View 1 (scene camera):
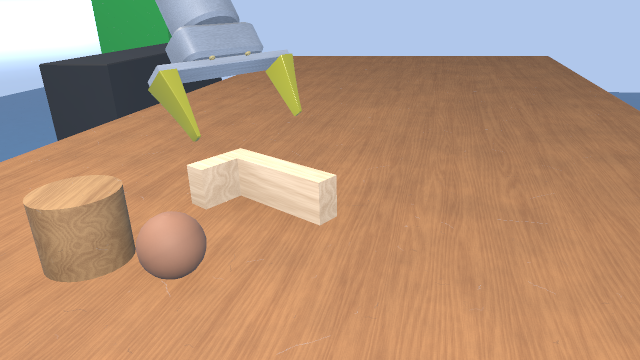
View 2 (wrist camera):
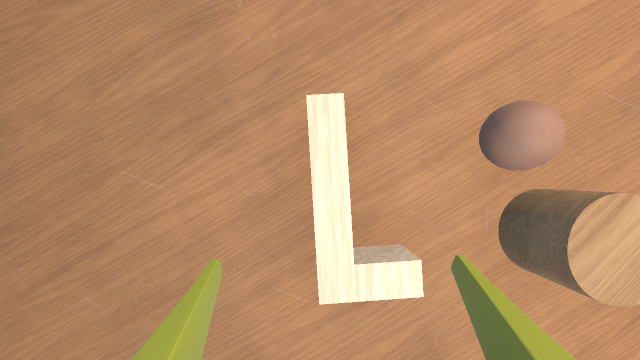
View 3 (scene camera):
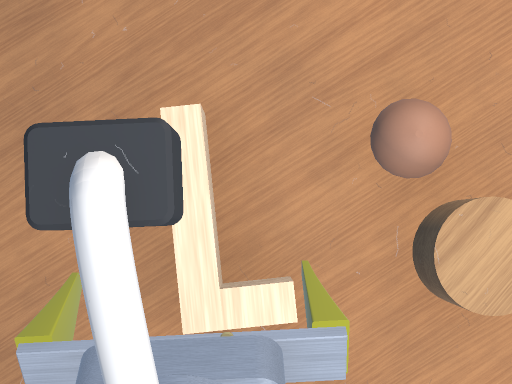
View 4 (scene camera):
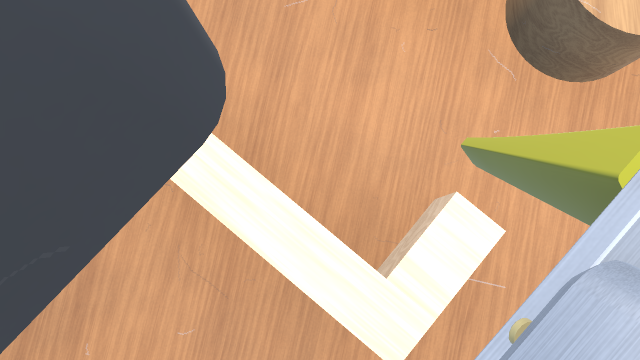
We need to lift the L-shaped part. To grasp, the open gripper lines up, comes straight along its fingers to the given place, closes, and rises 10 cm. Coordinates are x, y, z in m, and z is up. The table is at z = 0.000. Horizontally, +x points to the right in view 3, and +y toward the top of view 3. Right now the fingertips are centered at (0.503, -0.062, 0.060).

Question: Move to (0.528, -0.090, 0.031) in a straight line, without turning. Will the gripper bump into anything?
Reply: No
